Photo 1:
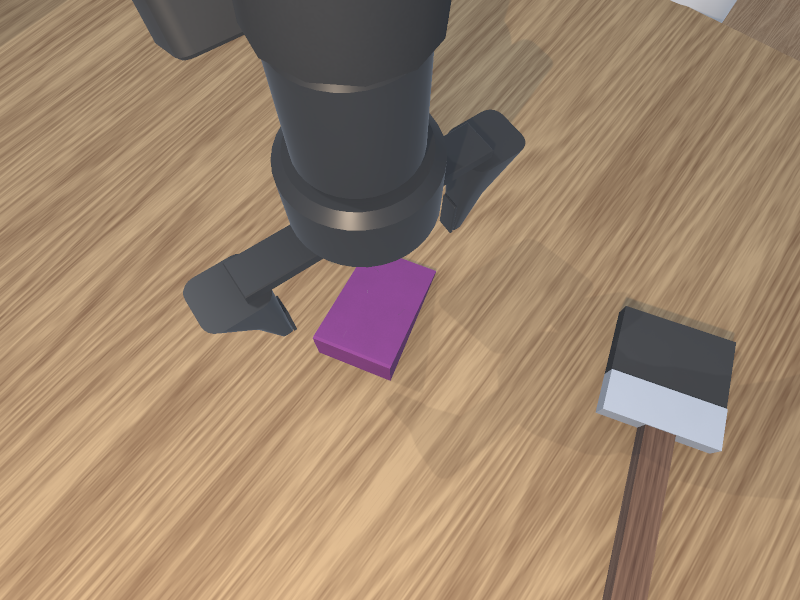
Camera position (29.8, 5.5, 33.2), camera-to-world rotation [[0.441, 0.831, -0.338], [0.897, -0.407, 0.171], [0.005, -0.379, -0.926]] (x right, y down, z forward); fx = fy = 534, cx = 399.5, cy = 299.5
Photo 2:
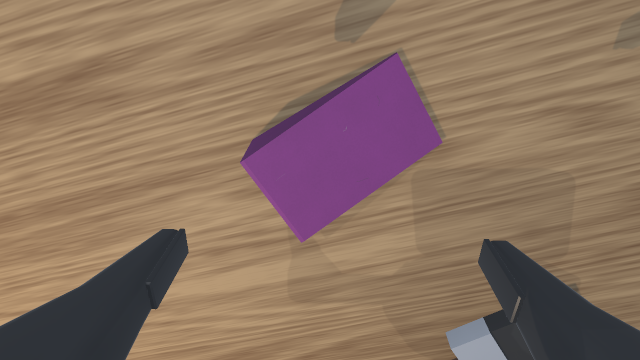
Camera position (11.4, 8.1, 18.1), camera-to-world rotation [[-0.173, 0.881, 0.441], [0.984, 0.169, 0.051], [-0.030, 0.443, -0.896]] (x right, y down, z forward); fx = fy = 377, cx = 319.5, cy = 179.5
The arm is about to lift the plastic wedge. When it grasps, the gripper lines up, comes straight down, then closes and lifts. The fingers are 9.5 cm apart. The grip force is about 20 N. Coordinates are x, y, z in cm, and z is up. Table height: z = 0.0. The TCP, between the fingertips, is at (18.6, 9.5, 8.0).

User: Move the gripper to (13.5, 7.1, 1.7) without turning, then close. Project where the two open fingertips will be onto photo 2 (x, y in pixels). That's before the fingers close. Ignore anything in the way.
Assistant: (185, 42) and (415, 48)

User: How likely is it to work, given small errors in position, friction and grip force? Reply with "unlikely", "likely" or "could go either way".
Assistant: unlikely
